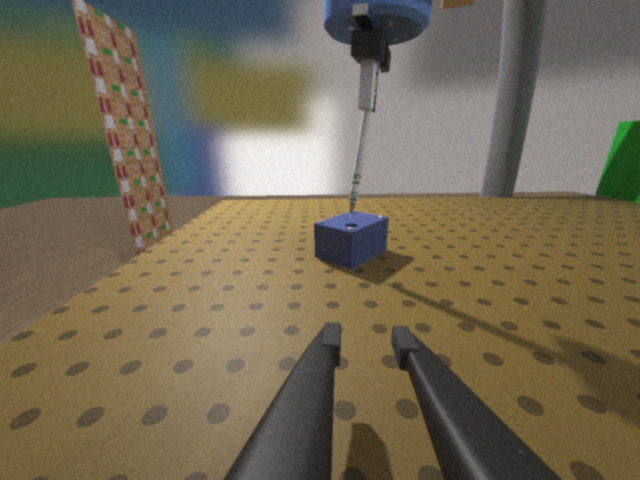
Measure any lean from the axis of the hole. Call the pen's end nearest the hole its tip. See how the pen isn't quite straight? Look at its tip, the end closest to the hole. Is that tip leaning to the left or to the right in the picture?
Left

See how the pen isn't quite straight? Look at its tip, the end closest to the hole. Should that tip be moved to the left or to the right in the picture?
Right

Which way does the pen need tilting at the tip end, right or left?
Right
